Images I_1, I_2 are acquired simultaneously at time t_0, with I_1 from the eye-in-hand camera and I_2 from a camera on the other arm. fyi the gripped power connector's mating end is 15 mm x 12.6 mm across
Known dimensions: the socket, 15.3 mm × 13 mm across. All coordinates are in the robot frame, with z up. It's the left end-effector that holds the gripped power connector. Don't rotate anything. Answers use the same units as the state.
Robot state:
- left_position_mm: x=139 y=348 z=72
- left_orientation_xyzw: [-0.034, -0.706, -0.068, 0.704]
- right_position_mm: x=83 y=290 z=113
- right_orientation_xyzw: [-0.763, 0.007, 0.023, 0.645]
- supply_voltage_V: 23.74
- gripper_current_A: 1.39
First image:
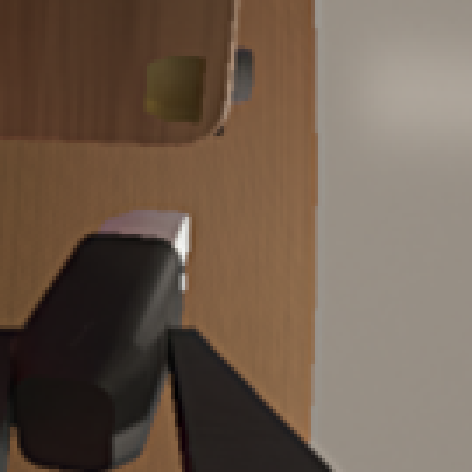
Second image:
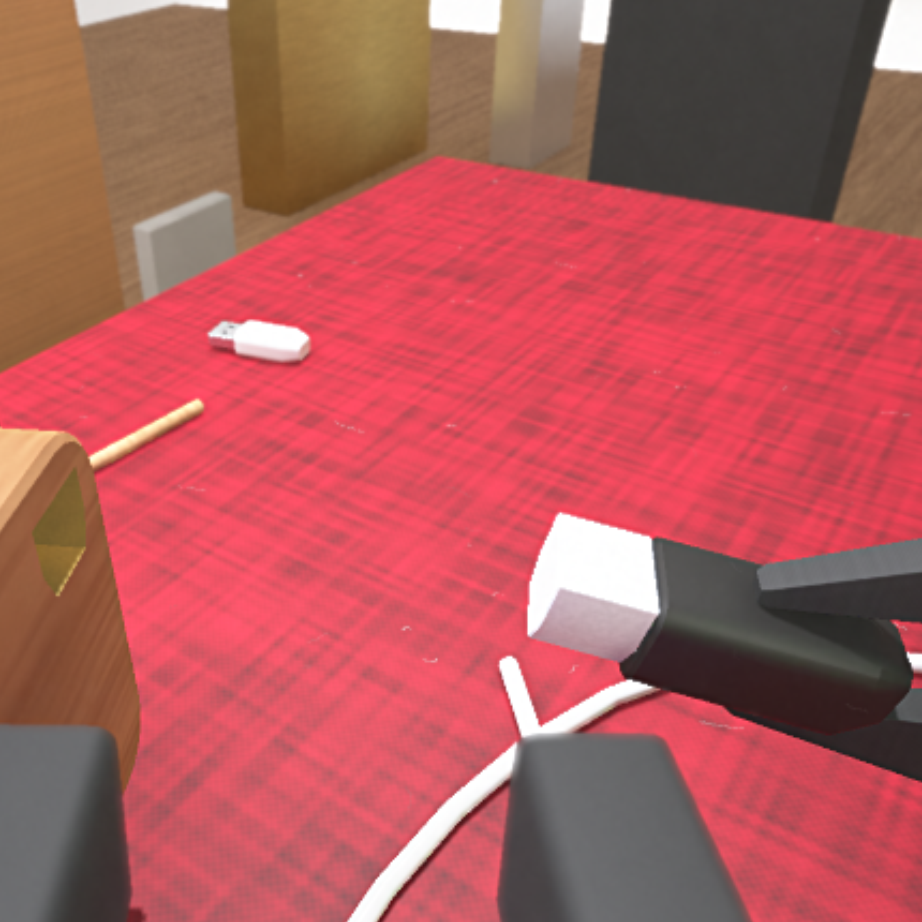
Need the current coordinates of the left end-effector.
x=139 y=348 z=72

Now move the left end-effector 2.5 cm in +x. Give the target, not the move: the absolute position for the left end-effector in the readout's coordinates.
x=164 y=348 z=72

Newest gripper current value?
1.39 A
